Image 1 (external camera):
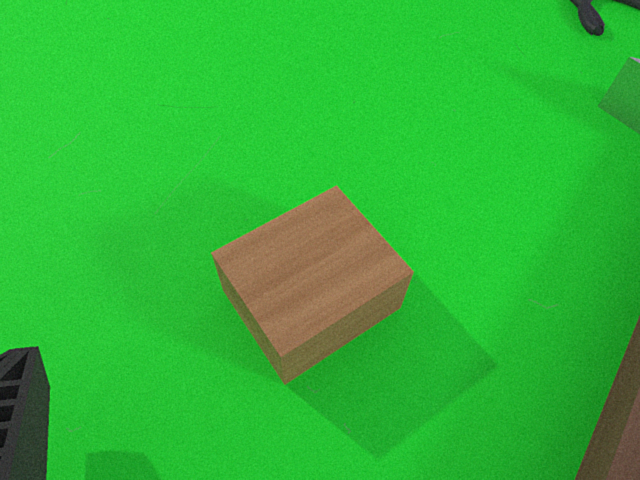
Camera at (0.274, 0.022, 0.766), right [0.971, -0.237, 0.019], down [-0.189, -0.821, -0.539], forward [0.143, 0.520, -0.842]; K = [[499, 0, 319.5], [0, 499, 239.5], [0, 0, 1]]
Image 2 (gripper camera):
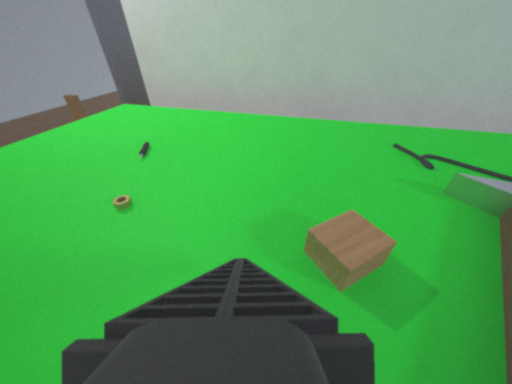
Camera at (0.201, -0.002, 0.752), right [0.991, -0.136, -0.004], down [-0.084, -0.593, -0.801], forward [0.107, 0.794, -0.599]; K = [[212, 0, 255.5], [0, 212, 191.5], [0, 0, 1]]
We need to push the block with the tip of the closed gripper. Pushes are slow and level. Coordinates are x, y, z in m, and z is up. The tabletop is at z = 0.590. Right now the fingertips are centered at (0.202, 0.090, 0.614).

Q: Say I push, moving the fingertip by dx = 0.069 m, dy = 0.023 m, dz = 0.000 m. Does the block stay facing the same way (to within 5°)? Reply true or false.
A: false

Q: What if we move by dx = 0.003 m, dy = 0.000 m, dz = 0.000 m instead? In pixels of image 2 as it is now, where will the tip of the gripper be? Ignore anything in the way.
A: (244, 267)
